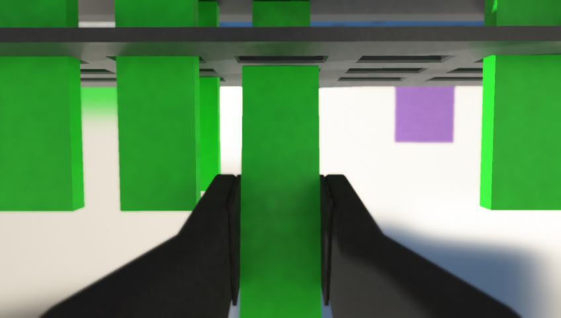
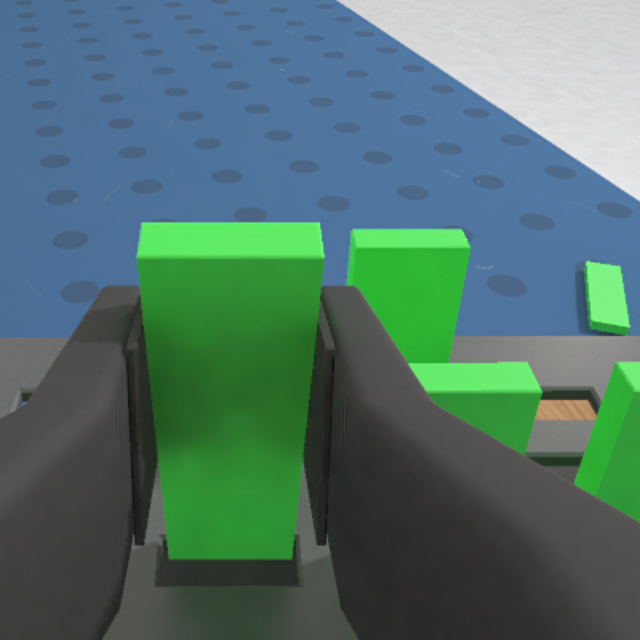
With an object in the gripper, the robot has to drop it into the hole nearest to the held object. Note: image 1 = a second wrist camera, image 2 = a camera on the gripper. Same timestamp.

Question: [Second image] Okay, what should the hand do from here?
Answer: Swing the object's rear end 9° further from the camera, pivoting on its leading end. Shift the object 0.0014 m nearer to the camera. Then push it straight in.
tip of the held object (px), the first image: x=280, y=69
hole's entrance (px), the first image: x=281, y=59
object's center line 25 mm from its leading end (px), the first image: x=280, y=186
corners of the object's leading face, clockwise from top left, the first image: x=242, y=65, x=318, y=65, x=316, y=72, x=244, y=72
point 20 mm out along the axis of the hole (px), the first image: x=281, y=154
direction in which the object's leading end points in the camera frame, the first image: [0.00, -0.99, 0.10]
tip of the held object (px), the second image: x=230, y=542
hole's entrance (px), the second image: x=228, y=559
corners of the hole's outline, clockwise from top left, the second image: x=162, y=537, x=295, y=537, x=299, y=583, x=158, y=583
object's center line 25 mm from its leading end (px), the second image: x=230, y=429
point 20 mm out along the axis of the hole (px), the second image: x=228, y=452
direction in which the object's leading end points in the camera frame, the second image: [0.00, 0.75, 0.67]
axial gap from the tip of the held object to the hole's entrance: 0.0017 m
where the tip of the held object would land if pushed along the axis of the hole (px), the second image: x=230, y=550
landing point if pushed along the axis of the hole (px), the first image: x=280, y=61
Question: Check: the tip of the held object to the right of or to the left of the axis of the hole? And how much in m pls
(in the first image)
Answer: 0.0002 m left
